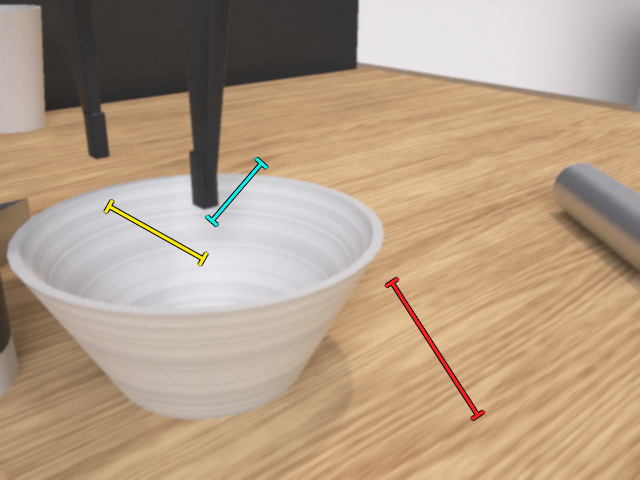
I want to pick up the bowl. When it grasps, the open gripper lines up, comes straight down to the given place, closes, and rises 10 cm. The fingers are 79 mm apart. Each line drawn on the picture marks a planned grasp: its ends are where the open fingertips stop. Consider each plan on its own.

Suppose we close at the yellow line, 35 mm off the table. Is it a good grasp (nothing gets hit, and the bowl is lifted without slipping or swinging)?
No

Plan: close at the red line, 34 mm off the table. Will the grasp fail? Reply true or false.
true
